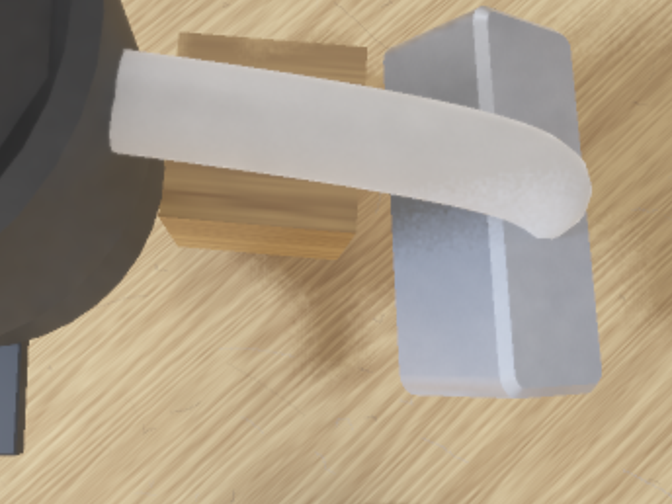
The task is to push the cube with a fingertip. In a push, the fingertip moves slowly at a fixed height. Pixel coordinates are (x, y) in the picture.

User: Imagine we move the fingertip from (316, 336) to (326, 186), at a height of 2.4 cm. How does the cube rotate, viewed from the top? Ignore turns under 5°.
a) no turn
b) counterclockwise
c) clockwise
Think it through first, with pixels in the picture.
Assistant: In the picture, it goes mostly up.
The center of mass is at (264, 155).
The push's line passes right of the center of mass.
Pushing up, right of the center of mass, turns it counterclockwise.
Answer: b
